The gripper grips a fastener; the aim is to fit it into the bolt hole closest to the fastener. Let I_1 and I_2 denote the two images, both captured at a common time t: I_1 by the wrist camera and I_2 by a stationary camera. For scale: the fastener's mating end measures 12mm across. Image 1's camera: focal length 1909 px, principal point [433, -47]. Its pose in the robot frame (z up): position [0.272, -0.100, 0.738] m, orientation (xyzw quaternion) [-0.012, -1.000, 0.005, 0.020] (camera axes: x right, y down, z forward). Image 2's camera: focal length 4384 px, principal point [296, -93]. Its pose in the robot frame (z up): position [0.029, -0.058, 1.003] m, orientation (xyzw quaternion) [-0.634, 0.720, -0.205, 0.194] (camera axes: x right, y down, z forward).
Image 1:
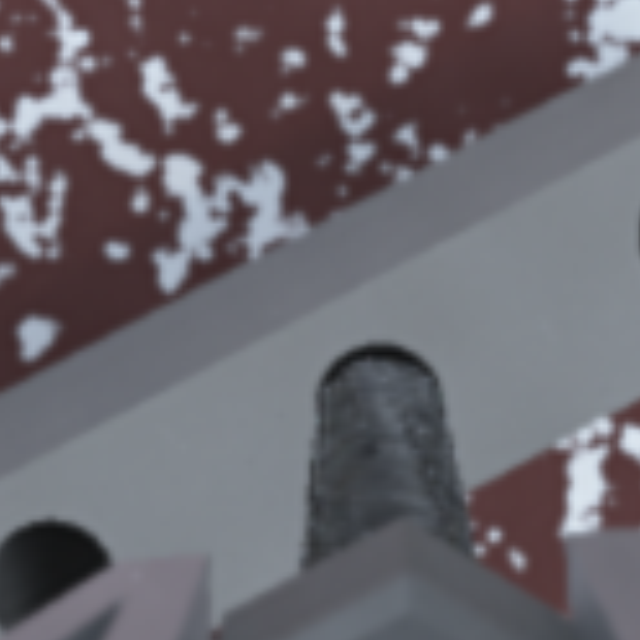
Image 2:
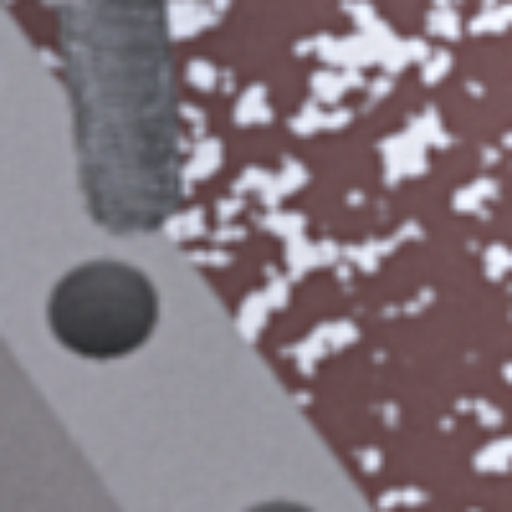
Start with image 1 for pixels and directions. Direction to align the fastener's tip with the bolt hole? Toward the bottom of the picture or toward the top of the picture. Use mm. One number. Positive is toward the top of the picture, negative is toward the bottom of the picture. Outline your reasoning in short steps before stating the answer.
Tip at [381, 422], bolt hole at [379, 408]
Gap along the axis ≈ 26.8 mm
Pushed straight in, it lands at [378, 360]
Its miss has a component of 47.9 px toward the top of the picture
Scale that way ≈ 9.8 px/mm
Offset = 47.9 / 9.8 = 4.9 mm
Final answer: -4.9
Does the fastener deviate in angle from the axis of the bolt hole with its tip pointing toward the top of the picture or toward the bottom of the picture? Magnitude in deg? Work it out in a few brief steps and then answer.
Tip at [381, 422]
50 mm back along its center line: [390, 612]
If it were straight, that would be at [390, 612]
The difference has a component of 0.0 px toward the bottom of the picture
At about 16.17 px/mm, that's 0.0 / 16.17 = 0.0 mm
Its back end leans asin(0.0 / 50) = 0° that way
Final answer: 0 degrees
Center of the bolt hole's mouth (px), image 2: [103, 309]
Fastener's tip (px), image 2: [132, 193]
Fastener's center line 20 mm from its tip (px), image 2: [123, 104]
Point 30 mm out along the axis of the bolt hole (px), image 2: [88, 185]
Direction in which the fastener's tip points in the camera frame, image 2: [0.02, 0.54, 0.84]
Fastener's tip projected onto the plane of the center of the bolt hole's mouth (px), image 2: [144, 304]
